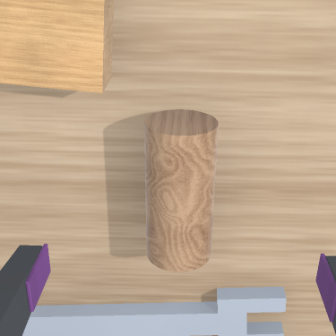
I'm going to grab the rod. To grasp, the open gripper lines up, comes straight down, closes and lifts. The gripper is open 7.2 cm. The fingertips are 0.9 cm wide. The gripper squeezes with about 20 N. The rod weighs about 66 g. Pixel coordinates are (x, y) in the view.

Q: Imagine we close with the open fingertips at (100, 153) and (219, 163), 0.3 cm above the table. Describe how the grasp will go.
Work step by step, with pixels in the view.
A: Way in: clear.
The fingers overlap it by 3.7 cm from their tips.
Width at the pads: 4.0 cm
Once gripped, the pads press on it about 10° from head-on.
Weight: about 66 g
Center of mass: (180, 191), 1.2 cm horizontally from the middle of where it's gripped
The pads can hold that.
Answer: It's held firmly, and lifts cleanly.
